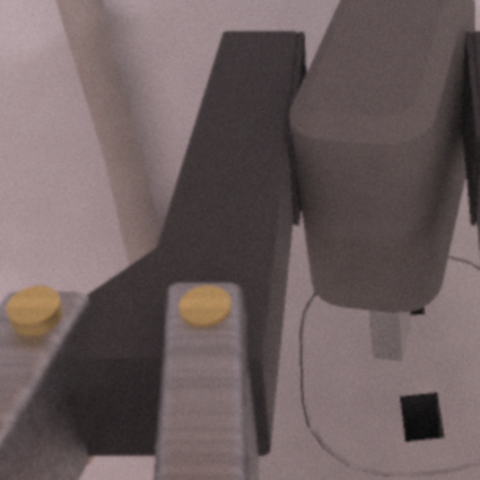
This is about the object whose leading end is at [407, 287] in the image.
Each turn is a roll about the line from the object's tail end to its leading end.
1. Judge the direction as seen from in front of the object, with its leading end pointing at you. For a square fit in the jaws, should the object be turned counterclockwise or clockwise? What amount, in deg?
clockwise, 11°

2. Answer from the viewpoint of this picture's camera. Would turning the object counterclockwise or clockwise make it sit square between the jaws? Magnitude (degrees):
counterclockwise, 11°

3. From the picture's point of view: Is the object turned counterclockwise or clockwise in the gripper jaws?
clockwise

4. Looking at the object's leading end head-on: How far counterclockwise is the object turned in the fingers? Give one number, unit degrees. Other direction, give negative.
+11
